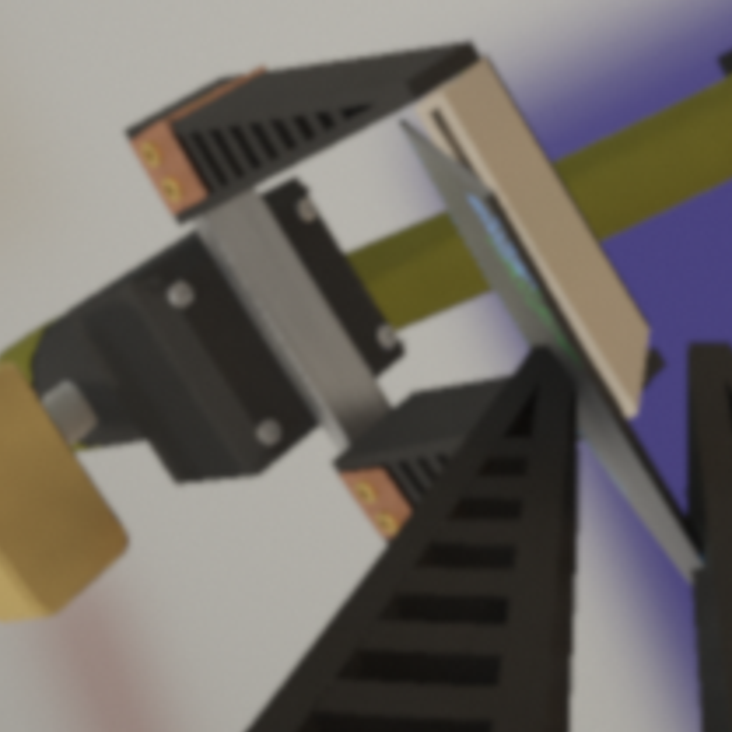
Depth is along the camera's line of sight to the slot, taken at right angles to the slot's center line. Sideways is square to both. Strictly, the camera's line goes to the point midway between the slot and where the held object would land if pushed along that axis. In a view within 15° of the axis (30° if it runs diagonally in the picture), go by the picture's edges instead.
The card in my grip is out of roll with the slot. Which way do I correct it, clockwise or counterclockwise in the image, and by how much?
Counterclockwise, by 2°.
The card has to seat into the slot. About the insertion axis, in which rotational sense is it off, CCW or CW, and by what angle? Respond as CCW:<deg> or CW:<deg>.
CW:2
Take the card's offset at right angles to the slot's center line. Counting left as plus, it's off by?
2.2 mm
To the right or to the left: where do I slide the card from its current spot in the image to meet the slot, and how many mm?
To the right, 2.2 mm
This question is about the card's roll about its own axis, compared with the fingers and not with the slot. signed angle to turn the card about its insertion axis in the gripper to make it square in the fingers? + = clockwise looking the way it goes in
+28°
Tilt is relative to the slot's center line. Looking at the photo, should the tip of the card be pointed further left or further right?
It should be pointed further right.
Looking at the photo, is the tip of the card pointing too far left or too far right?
It's pointing too far left.
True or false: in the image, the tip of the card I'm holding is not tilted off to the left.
False
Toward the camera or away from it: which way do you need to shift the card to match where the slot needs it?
Away
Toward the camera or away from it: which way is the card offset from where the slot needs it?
Toward
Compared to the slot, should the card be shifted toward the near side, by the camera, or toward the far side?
Toward the far side, 1.6 mm.
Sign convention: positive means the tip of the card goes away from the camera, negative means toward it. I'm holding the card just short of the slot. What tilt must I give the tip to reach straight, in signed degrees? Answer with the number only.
-15
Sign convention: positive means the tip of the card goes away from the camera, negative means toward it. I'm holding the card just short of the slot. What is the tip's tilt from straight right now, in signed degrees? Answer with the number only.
15
